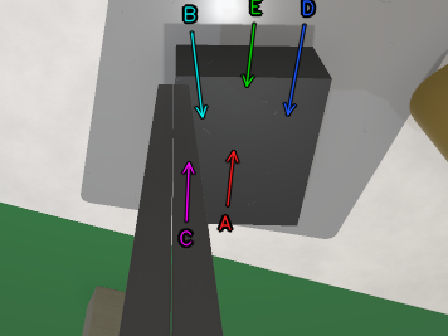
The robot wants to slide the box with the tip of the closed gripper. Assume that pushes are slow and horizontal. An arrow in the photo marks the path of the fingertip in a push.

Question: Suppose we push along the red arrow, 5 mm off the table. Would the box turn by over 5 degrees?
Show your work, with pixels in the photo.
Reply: The push goes from [227, 205] to [233, 151].
In the photo, it goes mostly up.
The center of mass is at [239, 139]. Projected to the push's height, it's at [236, 125].
The push's line passes through the center of mass.
Pushing up, through the center of mass, slides it with almost no turn.
Answer: No.
